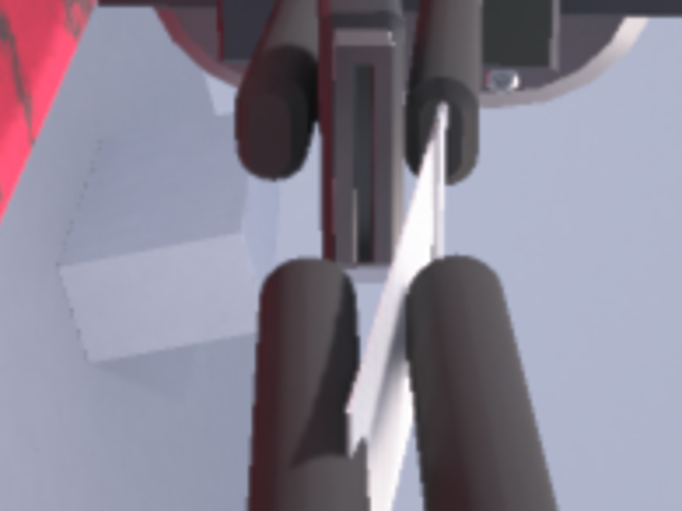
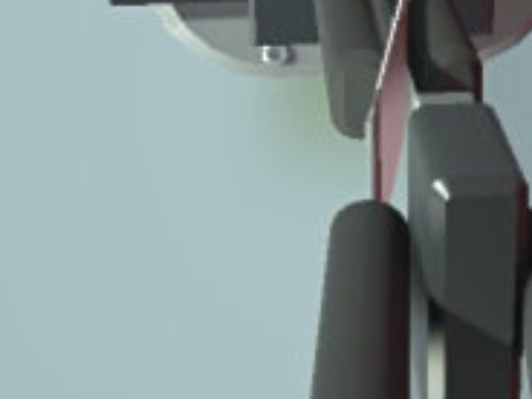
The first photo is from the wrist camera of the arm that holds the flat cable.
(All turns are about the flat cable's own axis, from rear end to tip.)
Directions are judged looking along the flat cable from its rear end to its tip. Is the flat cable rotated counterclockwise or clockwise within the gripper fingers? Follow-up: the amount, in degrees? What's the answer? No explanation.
0°
